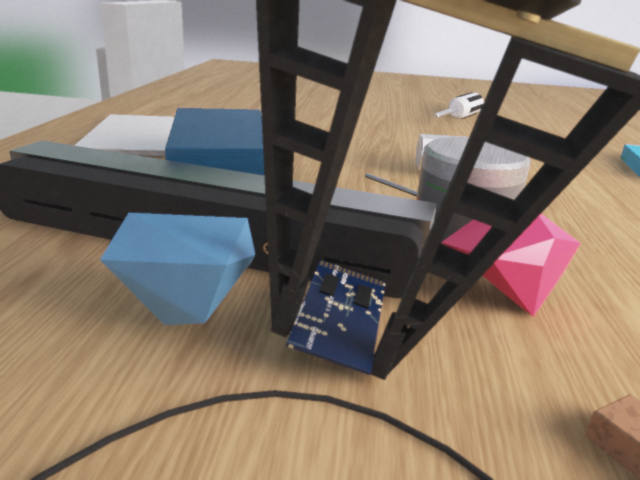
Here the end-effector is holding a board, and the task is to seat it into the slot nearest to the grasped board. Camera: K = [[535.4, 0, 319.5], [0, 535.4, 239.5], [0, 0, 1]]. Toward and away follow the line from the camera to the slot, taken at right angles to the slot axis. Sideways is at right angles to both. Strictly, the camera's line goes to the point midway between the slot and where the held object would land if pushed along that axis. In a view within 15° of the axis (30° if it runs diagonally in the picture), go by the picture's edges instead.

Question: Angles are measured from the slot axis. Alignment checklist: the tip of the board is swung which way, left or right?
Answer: left
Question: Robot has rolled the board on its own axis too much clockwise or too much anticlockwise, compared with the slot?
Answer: clockwise
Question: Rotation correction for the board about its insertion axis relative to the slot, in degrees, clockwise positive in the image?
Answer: -12
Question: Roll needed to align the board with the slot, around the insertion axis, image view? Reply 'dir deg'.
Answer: ccw 12
